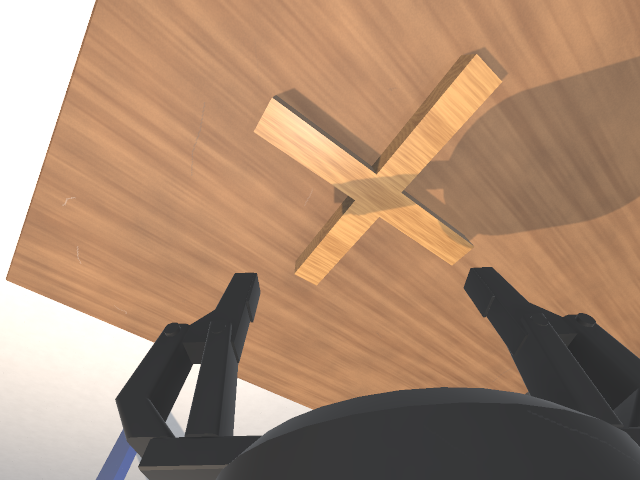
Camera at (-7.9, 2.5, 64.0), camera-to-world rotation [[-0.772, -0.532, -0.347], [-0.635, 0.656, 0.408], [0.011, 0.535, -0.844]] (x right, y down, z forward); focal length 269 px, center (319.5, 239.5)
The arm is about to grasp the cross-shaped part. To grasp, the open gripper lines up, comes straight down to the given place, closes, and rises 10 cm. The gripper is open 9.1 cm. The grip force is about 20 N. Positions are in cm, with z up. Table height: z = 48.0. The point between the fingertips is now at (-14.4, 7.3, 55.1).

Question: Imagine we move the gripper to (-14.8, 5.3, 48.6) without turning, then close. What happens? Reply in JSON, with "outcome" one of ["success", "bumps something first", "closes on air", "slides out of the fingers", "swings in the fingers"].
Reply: {"outcome": "success"}

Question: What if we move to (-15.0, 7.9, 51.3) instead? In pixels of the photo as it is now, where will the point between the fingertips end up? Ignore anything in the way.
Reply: (353, 248)

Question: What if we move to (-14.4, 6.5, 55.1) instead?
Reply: (375, 269)

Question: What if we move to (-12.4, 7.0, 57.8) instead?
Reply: (336, 302)

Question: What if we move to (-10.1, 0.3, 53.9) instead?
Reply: (415, 55)

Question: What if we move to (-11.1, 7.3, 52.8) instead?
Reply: (304, 213)

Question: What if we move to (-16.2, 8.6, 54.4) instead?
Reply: (367, 304)

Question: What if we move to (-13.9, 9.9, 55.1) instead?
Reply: (316, 307)
